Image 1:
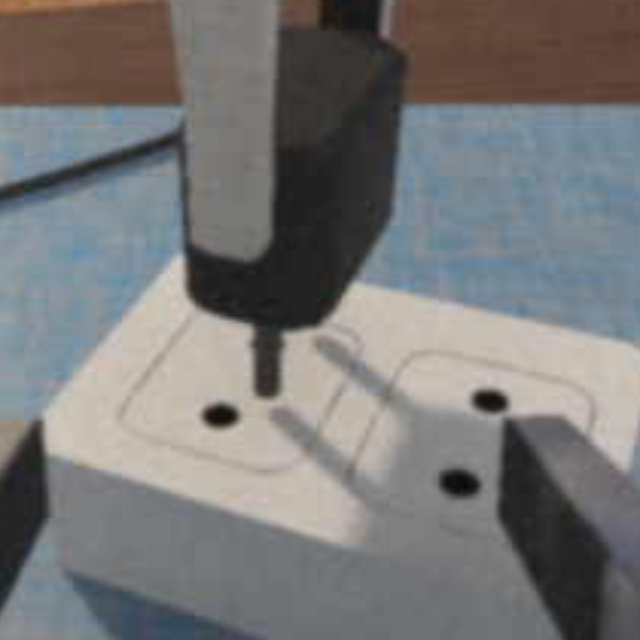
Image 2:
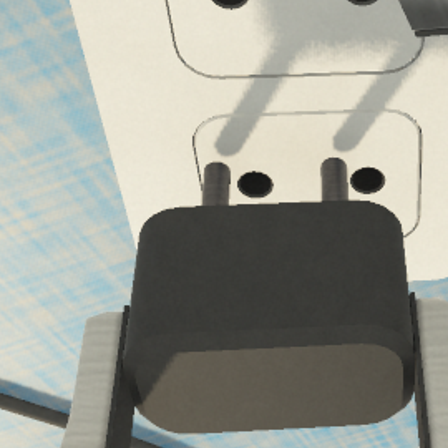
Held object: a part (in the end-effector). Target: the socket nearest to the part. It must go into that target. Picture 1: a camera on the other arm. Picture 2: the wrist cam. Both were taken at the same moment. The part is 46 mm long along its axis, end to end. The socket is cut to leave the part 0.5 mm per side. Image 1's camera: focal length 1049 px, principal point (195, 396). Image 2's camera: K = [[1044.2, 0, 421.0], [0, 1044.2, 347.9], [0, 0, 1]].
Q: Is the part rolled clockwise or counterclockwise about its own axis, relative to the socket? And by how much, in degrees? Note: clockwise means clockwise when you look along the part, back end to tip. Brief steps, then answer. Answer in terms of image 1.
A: Across its tip, its midline runs from (277, 353) to (301, 359)
Matched to the socket, that would run from (277, 353) to (301, 359)
So it's rolled about 0°
Final answer: 0°
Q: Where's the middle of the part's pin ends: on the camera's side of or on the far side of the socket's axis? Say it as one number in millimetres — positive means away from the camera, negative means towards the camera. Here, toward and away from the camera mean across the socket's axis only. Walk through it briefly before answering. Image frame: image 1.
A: Image 1: tip at (289, 356), socket at (245, 378)
Image 2: tip at (275, 167), socket at (311, 182)
Let g be the gap along the axis, d the offset away from image 1's camera, and s the offset to the right in image 1
s ≈ 7.0 mm
In image 1 it looks 3.5 mm out along the axis: 0.77 g + 0.64 d - 0.02 s = 3.5
In image 2 it looks -5.8 mm across the axis (right is positive): -0.91 d - 0.41 s = -5.8
Solving: g = 2.1 mm, d = 3.2 mm
Final answer: 3.2
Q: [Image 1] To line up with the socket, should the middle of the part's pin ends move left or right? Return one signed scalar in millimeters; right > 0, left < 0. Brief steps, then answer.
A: Tip at (289, 356), socket at (245, 378)
Gap along the axis ≈ 1.9 mm
Pushed straight in, it lands at (289, 366)
Its miss has a component of 44.0 px right
Scale that way ≈ 6.3 px/mm
Offset = 44.0 / 6.3 = 7.0 mm
Final answer: -7.0
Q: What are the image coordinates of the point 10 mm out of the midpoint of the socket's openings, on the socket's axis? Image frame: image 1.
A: (244, 328)
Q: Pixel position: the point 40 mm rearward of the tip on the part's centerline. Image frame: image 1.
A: (296, 123)
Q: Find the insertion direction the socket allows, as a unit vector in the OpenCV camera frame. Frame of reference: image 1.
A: [0.03, 0.76, 0.65]
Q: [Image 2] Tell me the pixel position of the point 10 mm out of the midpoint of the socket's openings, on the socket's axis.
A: (312, 223)
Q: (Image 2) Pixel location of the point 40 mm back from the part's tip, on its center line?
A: (273, 356)
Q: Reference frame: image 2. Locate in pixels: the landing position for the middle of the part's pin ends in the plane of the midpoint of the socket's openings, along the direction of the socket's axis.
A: (275, 159)
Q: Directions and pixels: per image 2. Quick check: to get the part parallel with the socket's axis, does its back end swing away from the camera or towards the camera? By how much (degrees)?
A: 0°
